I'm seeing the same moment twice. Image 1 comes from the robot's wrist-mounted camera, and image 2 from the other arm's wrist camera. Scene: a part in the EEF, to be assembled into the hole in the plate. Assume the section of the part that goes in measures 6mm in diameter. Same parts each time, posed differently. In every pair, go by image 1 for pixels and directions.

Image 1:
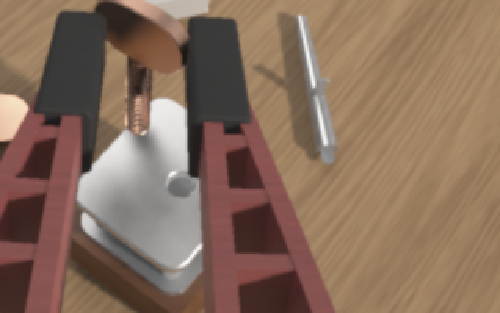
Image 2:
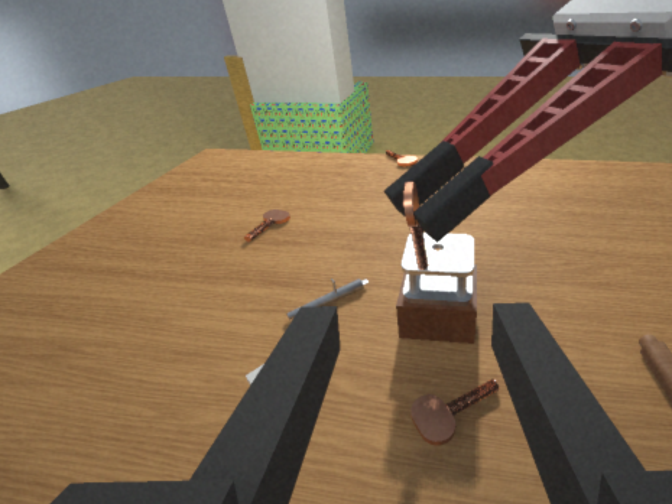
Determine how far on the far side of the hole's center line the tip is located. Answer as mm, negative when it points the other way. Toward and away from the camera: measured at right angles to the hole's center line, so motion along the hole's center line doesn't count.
+15.7
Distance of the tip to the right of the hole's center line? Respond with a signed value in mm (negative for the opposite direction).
-9.7
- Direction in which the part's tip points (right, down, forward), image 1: [-0.02, 0.67, 0.74]

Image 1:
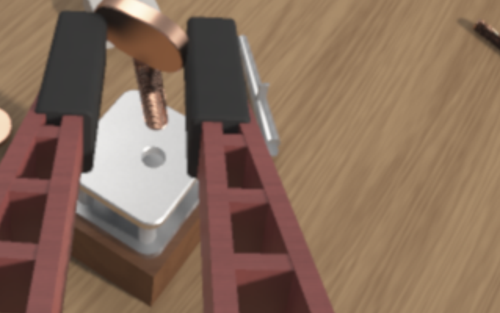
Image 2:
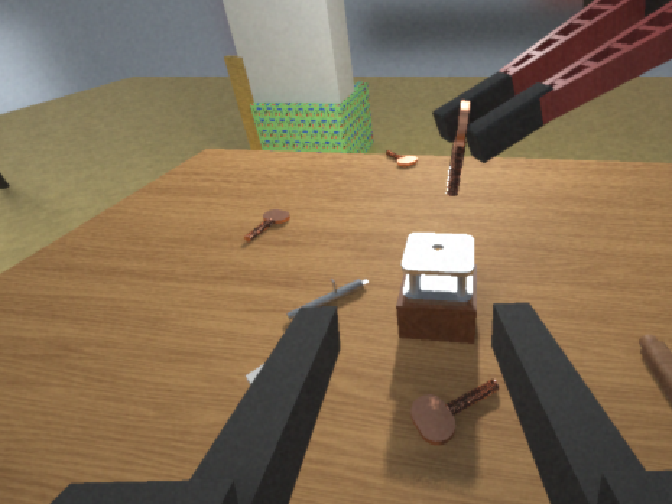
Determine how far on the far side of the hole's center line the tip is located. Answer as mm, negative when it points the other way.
-7.5
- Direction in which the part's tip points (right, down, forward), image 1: [0.11, 0.63, 0.77]

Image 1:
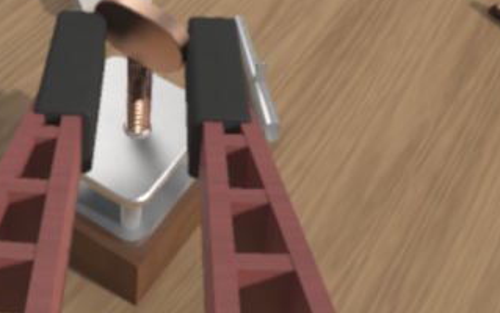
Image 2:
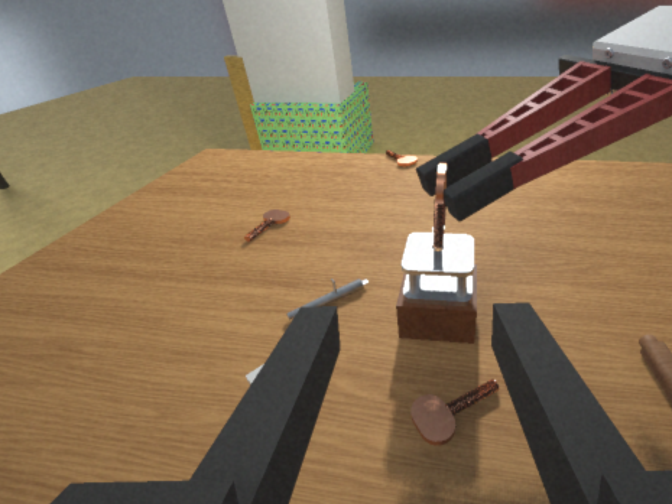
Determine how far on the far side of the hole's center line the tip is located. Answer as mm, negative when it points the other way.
0.0
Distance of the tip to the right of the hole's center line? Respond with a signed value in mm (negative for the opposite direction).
0.0
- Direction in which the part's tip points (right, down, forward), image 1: [-0.02, 0.67, 0.74]

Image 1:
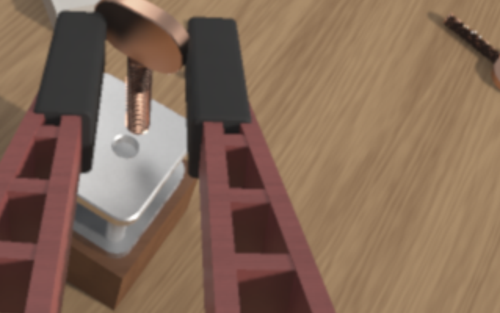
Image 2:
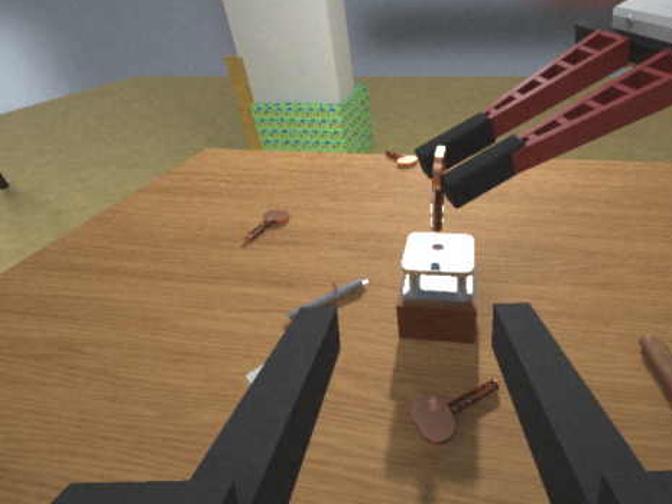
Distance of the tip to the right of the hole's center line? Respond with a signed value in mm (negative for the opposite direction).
+1.9
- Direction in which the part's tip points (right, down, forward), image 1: [-0.02, 0.67, 0.74]

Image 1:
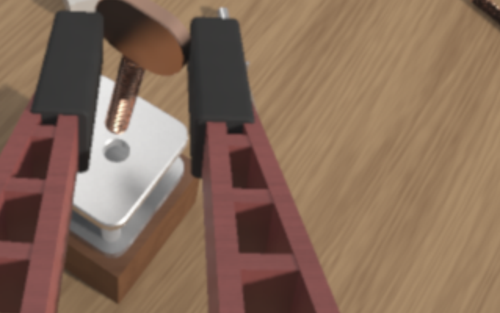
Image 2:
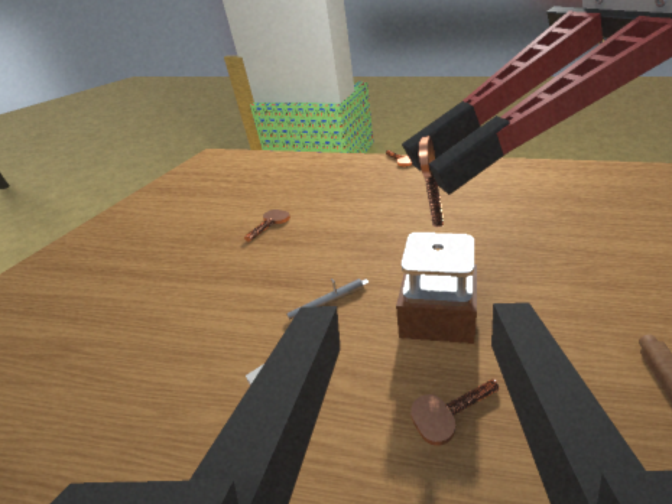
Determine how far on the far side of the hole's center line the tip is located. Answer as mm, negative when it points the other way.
-0.2
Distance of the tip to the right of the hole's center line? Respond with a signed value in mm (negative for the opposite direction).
0.0
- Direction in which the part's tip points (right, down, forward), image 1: [-0.18, 0.66, 0.73]
